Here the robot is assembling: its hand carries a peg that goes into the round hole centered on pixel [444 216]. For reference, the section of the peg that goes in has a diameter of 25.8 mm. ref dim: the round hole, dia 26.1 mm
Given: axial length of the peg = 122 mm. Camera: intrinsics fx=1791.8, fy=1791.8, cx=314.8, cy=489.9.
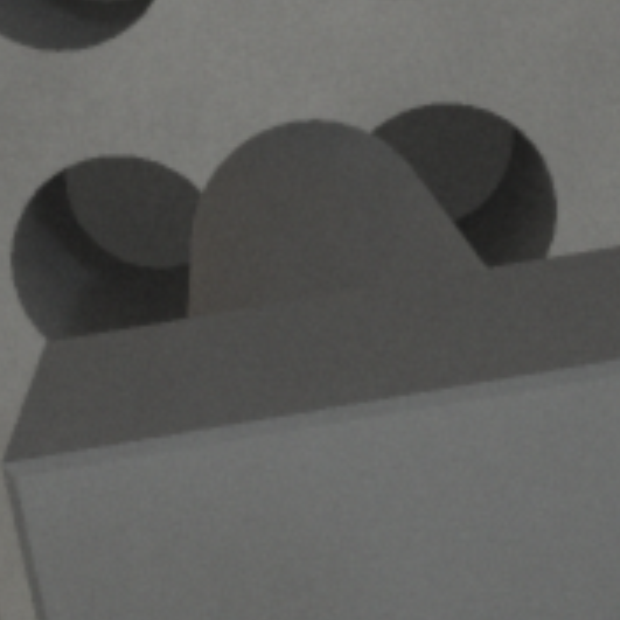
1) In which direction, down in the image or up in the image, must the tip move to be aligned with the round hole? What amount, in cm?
0.2 cm down
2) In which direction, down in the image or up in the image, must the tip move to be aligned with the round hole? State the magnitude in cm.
0.2 cm down
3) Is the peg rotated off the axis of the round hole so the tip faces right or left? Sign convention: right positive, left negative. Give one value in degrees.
-3
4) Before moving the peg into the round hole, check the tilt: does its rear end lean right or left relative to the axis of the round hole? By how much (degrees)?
3° right
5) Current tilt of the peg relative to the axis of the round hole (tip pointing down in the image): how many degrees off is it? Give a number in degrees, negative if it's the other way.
+3
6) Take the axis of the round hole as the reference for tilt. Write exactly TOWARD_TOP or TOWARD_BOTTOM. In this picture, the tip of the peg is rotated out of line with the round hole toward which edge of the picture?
TOWARD_BOTTOM
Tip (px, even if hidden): x=313, y=241
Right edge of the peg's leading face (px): x=421, y=240
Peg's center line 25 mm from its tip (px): x=328, y=290
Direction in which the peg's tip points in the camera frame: [-0.06, -0.31, 0.95]
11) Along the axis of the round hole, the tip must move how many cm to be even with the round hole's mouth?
Can't tell exactly when looking along the axis: about 0.2 to 2.4 cm. A side view would settle it.
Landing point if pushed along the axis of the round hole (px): x=313, y=202
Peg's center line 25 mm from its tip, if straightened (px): x=312, y=305
